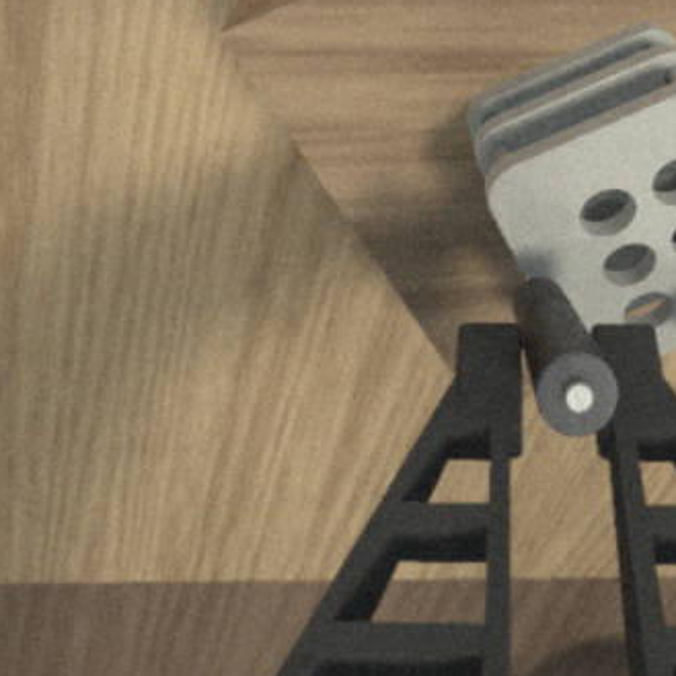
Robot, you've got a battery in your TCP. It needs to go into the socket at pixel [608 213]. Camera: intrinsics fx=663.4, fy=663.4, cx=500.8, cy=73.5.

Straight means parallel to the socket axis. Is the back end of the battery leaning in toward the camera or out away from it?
toward
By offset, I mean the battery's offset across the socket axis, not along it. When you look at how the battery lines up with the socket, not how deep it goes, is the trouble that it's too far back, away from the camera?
Yes
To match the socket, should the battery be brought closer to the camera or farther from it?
Closer
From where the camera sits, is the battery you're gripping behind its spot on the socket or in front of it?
Behind
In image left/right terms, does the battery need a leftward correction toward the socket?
No
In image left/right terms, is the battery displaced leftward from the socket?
Yes
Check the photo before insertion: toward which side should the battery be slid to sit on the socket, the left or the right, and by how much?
The right, 18.4 mm
